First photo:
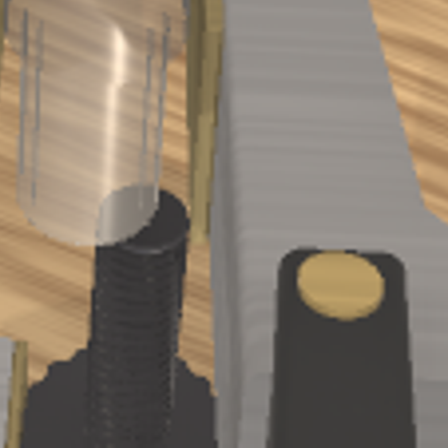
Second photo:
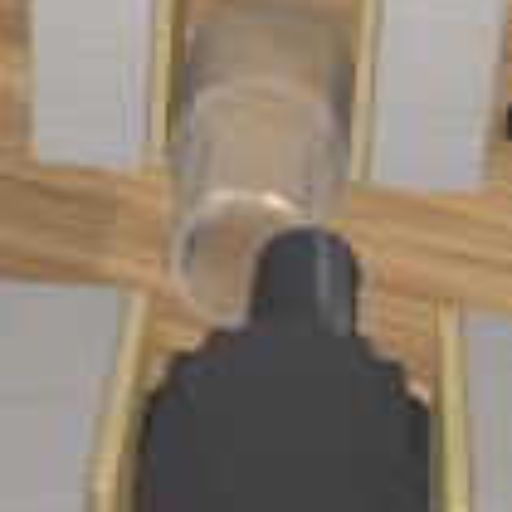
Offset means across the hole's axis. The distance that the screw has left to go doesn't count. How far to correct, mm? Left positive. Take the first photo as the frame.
4.9 mm
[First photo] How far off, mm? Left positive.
-4.9 mm
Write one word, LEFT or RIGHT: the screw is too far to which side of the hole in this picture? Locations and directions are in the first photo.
RIGHT
